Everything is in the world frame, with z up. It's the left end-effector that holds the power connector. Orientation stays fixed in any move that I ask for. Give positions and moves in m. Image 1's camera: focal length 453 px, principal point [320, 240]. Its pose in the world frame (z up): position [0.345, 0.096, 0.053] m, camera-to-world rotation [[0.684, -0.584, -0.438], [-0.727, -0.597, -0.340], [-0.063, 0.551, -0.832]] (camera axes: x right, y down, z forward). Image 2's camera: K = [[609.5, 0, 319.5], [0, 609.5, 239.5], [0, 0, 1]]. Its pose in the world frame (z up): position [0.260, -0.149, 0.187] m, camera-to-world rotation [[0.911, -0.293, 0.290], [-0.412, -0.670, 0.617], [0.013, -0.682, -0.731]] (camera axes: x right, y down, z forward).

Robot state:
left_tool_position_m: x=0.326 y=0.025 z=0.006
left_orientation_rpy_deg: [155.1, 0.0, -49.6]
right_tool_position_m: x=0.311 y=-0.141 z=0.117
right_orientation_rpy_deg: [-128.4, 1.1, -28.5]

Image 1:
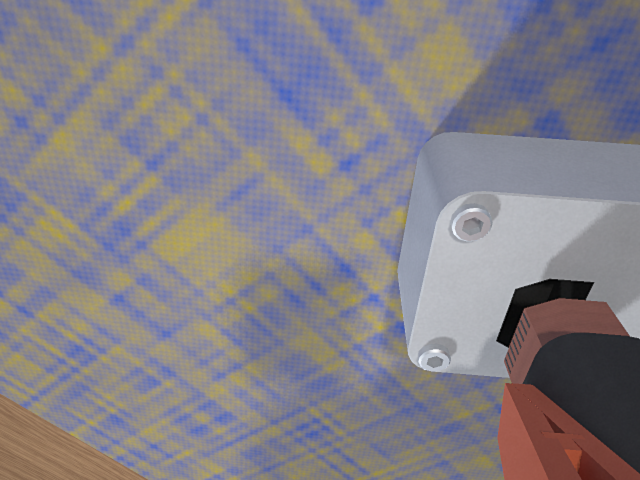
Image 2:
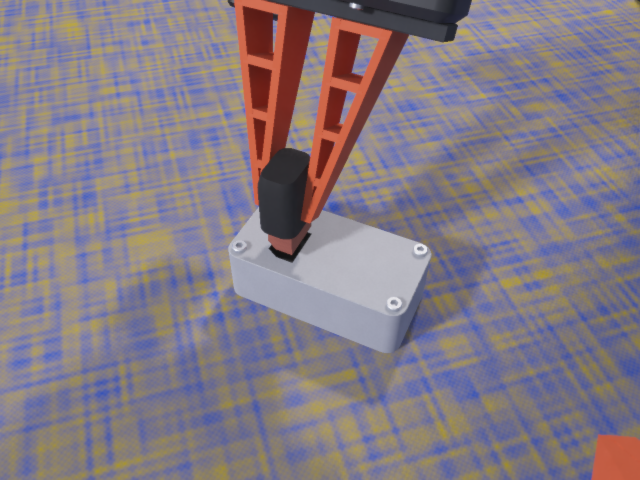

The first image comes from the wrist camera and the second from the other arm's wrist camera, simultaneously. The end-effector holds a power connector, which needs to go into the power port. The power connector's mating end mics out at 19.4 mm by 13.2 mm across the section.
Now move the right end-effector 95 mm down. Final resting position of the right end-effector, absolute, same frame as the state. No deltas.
x=0.311 y=-0.141 z=0.022
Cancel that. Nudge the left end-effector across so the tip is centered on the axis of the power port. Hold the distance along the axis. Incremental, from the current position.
x=0.000 y=0.000 z=0.000
